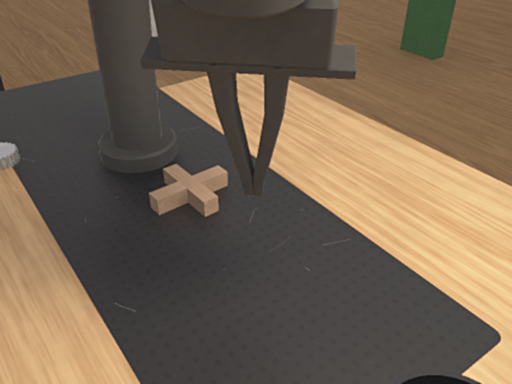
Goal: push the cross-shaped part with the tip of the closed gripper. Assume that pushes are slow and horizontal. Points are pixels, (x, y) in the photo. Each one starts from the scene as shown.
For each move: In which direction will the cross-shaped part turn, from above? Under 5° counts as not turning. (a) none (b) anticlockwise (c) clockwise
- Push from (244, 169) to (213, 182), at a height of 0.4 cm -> a
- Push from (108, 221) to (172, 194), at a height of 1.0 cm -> a
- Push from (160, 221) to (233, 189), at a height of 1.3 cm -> b
